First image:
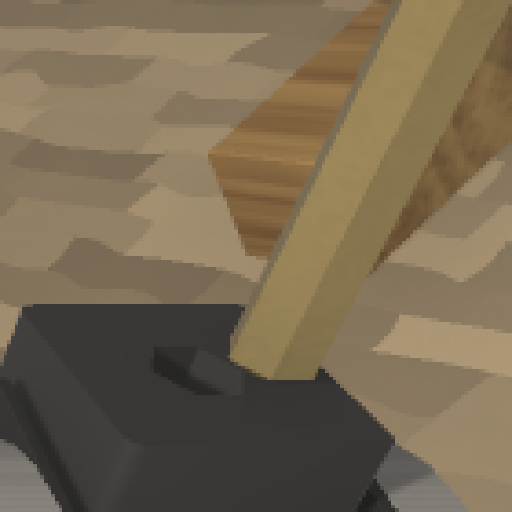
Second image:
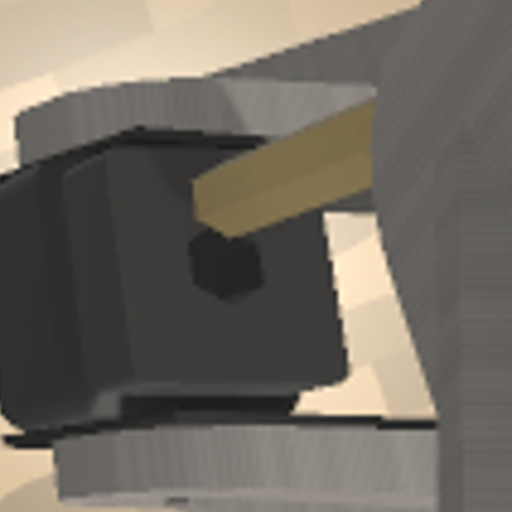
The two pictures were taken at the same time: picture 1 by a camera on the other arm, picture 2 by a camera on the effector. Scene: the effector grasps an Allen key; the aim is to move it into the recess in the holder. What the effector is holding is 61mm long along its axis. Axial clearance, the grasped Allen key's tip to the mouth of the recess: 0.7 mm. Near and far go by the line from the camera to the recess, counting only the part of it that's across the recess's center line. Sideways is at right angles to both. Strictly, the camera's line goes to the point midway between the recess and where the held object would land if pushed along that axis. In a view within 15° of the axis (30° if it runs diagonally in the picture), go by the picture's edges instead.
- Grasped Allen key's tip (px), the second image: (223, 201)
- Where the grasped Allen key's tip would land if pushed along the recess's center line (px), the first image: (264, 371)
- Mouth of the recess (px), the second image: (226, 263)
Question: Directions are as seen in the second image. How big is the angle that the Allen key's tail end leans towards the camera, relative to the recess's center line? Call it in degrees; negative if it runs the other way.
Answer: 0
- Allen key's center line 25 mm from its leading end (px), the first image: (439, 23)
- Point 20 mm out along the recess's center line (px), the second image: (373, 212)
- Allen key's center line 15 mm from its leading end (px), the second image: (329, 158)
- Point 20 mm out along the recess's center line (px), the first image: (320, 109)
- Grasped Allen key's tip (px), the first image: (268, 363)
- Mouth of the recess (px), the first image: (197, 370)
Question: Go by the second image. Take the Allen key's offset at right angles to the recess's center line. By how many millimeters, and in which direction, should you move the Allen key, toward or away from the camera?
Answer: 1.7 mm toward the camera
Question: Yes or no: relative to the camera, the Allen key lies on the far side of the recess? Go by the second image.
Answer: Yes
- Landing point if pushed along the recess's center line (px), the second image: (218, 203)
